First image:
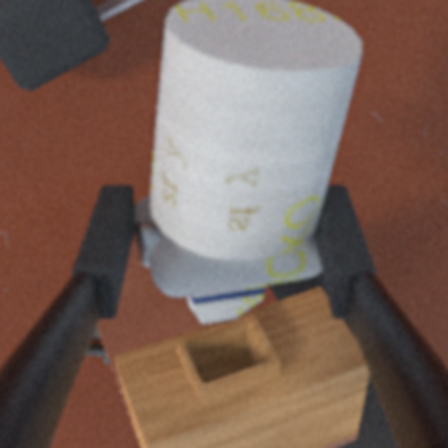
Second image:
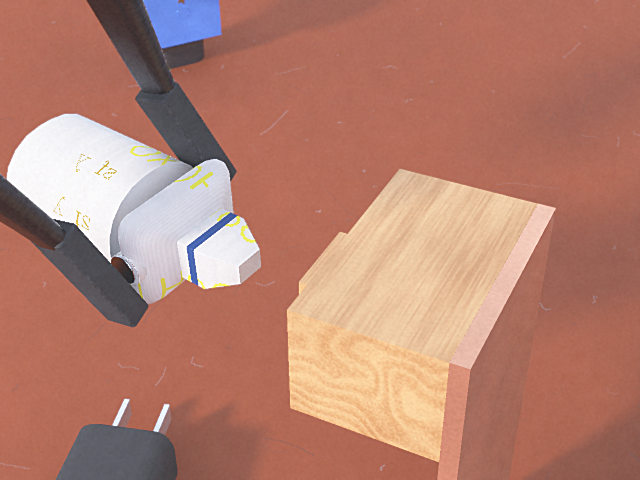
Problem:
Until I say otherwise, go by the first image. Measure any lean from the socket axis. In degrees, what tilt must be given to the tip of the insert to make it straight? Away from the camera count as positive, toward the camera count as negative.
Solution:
+2°
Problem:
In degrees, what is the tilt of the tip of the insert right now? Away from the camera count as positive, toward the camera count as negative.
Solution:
-2°
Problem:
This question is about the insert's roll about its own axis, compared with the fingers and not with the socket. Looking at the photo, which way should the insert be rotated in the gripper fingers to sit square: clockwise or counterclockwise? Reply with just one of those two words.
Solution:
clockwise
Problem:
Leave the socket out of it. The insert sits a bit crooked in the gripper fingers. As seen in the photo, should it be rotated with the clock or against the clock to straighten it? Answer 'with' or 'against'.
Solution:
with
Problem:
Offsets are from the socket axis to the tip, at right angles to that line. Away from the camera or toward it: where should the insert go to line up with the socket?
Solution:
Away from it
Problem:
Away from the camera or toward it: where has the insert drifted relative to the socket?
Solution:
Toward it
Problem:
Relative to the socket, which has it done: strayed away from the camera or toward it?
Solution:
toward
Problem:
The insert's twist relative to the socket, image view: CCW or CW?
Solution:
CW
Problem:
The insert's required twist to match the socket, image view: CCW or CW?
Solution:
CCW
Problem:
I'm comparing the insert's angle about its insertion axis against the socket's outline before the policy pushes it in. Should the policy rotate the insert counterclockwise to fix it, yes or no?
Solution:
Yes.
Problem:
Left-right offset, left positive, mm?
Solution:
1.9 mm
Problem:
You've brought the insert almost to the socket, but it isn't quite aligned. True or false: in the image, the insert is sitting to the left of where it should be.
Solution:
True
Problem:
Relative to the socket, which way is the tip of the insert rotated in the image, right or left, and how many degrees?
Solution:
Left, 10 degrees
